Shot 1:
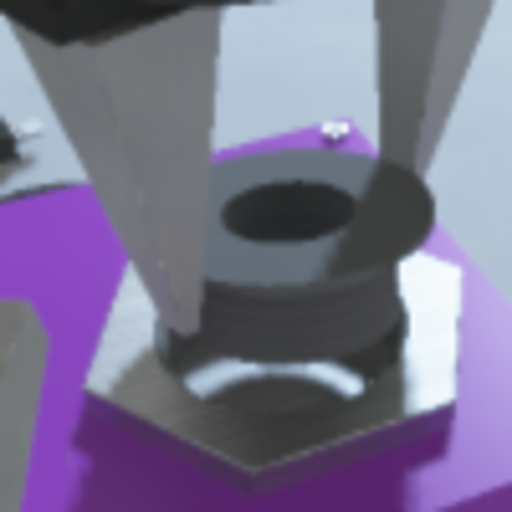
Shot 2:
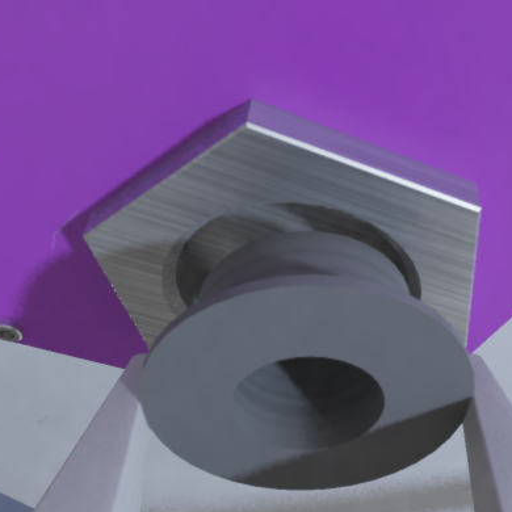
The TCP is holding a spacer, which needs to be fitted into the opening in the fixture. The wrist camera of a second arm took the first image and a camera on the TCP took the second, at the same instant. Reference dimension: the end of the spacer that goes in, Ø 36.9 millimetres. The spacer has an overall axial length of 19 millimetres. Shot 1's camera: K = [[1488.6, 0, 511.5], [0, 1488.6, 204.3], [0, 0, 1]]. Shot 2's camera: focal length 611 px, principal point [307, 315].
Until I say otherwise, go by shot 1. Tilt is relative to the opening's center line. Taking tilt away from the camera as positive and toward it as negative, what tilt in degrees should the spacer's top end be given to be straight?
-8°

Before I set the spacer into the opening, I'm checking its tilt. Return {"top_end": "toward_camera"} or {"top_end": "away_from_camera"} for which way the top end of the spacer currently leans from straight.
{"top_end": "away_from_camera"}

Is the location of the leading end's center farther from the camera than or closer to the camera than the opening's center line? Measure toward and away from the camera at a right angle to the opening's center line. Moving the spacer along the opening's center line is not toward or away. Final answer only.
farther

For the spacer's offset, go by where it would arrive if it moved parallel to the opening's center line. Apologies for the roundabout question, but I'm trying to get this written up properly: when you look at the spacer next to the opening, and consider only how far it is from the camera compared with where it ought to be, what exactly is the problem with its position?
It's too far from the camera

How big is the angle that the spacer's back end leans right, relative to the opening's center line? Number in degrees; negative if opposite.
-1

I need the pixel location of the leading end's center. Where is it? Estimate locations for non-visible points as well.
[297, 308]

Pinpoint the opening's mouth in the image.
[282, 324]

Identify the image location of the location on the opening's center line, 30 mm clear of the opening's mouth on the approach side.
[274, 184]

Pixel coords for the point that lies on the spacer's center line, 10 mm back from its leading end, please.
[292, 259]

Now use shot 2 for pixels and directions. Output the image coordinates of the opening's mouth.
[291, 299]

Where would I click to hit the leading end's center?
[304, 316]

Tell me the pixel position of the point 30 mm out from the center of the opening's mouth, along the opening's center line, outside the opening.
[277, 459]

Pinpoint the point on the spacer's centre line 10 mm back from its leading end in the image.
[306, 360]

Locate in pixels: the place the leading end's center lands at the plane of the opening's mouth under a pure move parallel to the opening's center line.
[305, 304]

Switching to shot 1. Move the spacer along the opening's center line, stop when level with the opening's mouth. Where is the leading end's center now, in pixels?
[297, 320]

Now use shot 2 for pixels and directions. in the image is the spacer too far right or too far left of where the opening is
too far right
